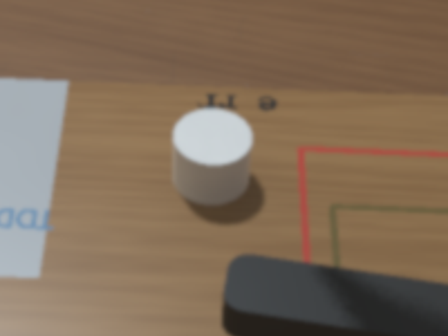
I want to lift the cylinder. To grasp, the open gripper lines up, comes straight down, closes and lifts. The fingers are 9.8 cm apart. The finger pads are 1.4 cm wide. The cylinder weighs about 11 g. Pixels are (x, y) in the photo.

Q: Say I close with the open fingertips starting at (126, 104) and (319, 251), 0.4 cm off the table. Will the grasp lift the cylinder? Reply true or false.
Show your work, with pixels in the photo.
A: Way in: clear.
The fingers overlap it by 1.7 cm from their tips.
Width at the pads: 2.7 cm
Once gripped, the pads press on it head-on.
Weight: about 11 g
Center of mass: (211, 156), 0.0 cm horizontally from the middle of where it's gripped
The pads can hold that.
Answer: true
